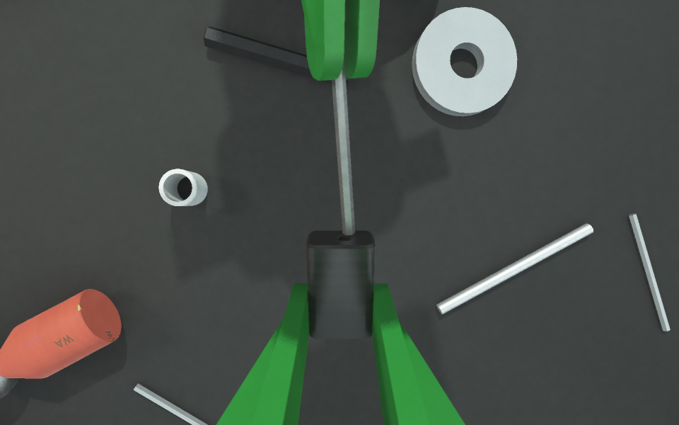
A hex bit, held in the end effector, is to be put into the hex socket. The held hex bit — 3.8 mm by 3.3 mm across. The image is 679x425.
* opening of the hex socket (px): [344, 237]
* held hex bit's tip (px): [349, 233]
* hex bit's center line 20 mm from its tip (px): [344, 171]
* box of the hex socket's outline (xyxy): [337, 235, 351, 240]
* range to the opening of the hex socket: 11.9 cm
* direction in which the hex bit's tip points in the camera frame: [0.07, 0.93, 0.36]
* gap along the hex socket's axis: 0.3 mm
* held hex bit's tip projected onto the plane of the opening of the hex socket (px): [349, 234]

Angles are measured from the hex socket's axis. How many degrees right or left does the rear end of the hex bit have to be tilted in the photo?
4° right.

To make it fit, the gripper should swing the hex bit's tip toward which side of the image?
Left

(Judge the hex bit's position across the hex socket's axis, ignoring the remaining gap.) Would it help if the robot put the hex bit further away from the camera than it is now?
No

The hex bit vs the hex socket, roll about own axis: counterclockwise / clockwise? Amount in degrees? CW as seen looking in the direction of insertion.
Hard to tell from this view: probably between 7 degrees clockwise and 31 degrees counterclockwise. A closer look or another angle would help.
